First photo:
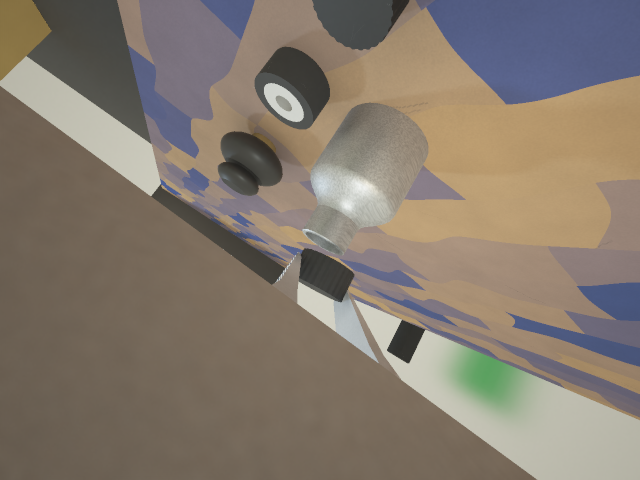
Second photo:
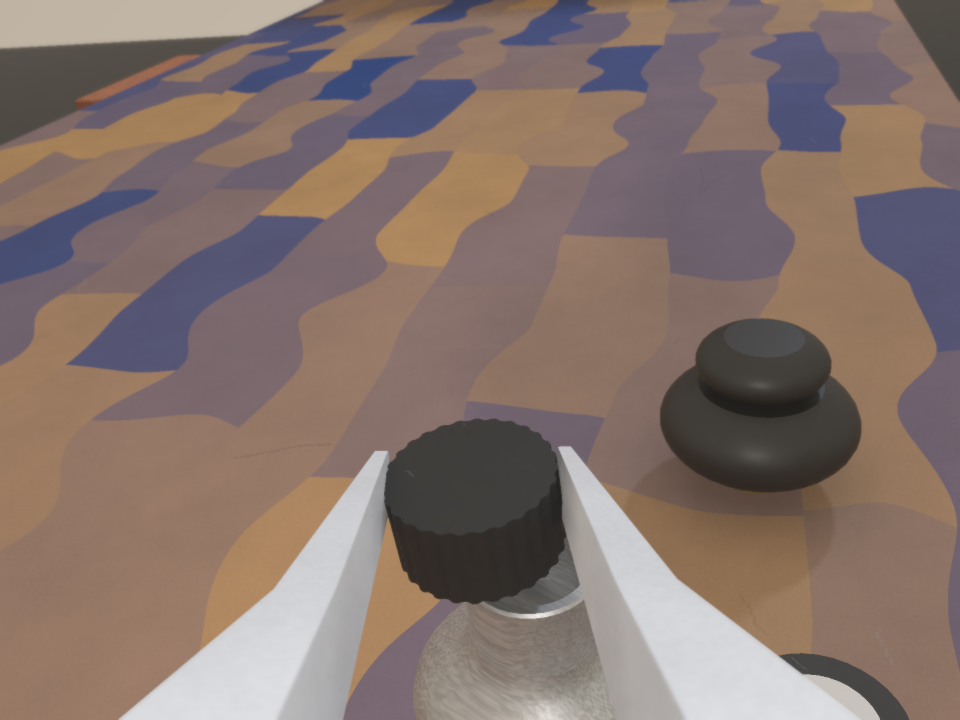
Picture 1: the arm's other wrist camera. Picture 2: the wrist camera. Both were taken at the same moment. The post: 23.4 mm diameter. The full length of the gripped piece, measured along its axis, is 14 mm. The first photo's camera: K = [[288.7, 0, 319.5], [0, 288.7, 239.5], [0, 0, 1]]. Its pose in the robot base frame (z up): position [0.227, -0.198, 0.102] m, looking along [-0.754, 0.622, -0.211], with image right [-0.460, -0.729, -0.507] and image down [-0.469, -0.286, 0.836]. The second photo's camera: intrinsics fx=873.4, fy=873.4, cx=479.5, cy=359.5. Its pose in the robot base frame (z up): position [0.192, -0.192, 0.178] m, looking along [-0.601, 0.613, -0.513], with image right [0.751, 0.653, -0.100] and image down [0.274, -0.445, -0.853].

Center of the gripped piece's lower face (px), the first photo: (328, 262)
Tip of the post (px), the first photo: (322, 243)
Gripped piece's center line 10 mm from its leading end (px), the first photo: (319, 280)
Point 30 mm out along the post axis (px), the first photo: (289, 297)
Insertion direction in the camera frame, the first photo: [0.51, -0.84, 0.21]
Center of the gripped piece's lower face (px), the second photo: (482, 538)
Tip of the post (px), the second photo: (530, 562)
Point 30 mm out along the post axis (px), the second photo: (516, 415)
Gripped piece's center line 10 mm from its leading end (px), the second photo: (473, 492)
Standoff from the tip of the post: 6.3 mm
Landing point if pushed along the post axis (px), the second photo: (485, 567)
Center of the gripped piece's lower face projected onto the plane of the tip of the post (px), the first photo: (335, 251)

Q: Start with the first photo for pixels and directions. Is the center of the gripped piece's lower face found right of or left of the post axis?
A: Right

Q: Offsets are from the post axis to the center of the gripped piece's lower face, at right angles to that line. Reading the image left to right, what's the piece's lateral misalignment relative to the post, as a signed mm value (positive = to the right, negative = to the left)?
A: +7.4 mm

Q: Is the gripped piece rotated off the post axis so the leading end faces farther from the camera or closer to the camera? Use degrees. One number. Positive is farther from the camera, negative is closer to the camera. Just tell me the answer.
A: 1

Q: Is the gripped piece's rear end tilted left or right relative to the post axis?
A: Right

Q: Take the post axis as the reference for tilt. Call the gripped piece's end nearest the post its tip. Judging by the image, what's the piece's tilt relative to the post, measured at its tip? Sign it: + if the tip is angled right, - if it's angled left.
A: -3°

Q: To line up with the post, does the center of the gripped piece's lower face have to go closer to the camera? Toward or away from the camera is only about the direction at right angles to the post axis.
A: Yes
